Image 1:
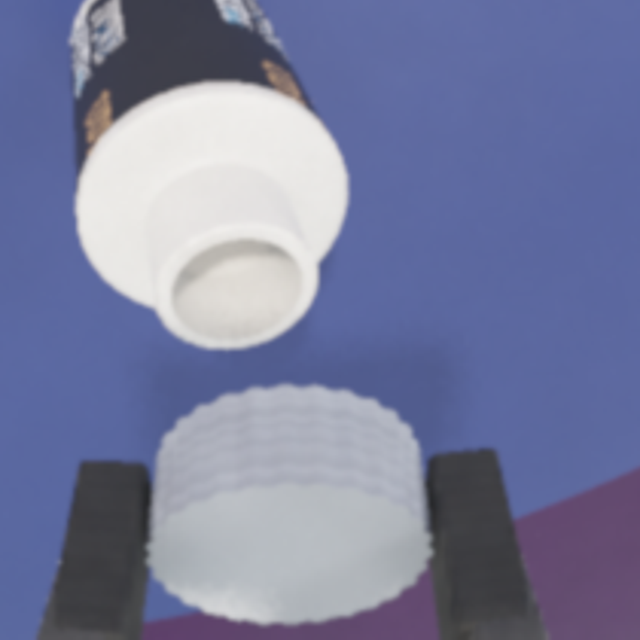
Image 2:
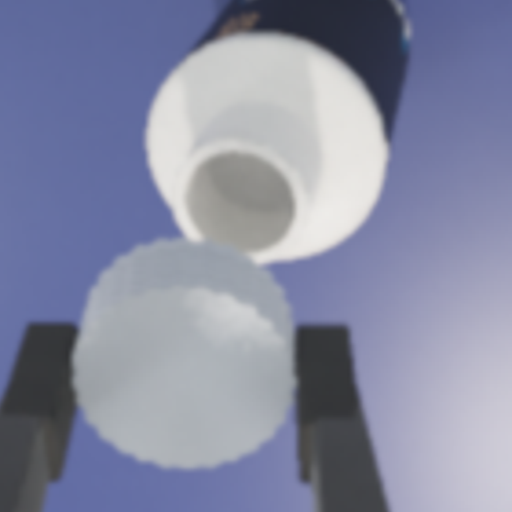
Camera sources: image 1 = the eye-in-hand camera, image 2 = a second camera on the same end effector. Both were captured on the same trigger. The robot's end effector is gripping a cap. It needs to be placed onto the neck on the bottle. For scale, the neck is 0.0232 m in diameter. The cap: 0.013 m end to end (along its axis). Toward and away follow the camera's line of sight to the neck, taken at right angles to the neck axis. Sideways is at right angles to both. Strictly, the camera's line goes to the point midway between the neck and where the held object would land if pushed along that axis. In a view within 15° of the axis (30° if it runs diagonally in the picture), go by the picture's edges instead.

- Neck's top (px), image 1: (237, 291)
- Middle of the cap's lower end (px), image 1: (288, 468)
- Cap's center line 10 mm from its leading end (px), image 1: (289, 540)
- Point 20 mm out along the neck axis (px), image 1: (266, 390)
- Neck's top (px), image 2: (239, 203)
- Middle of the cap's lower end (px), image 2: (188, 329)
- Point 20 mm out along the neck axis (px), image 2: (210, 264)
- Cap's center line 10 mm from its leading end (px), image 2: (184, 370)
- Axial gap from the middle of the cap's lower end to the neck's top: 34.6 mm
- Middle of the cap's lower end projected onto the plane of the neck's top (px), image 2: (242, 214)
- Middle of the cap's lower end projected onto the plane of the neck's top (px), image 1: (234, 281)
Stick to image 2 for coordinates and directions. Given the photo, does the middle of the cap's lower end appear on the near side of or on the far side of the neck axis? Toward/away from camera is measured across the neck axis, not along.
Far side
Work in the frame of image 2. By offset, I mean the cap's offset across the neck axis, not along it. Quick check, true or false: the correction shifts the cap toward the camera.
True
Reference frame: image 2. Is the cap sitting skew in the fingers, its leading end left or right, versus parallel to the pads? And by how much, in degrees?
0.0 deg
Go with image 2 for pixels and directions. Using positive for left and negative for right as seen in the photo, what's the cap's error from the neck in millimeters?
-1.1 mm
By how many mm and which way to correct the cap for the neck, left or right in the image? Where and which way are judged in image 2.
1.1 mm left
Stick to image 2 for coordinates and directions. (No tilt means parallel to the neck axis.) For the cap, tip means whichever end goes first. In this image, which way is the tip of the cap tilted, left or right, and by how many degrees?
Left, 10.3 degrees
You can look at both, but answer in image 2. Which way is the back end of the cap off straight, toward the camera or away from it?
Toward the camera, by 5.6°.
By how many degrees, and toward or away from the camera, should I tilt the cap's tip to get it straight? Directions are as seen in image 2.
5.6 degrees, toward the camera.
